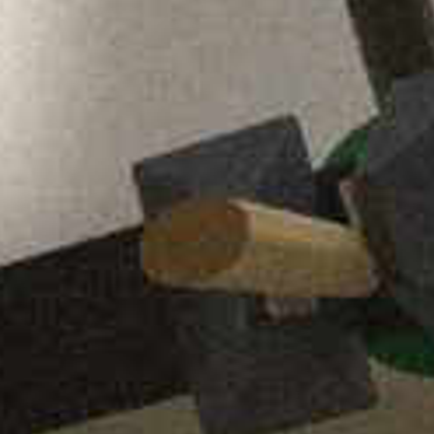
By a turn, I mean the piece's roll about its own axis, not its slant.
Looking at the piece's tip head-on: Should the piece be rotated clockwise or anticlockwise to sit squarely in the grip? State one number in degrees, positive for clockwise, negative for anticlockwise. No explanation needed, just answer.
9

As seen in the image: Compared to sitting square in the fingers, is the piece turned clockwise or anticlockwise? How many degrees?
anticlockwise, 9 degrees
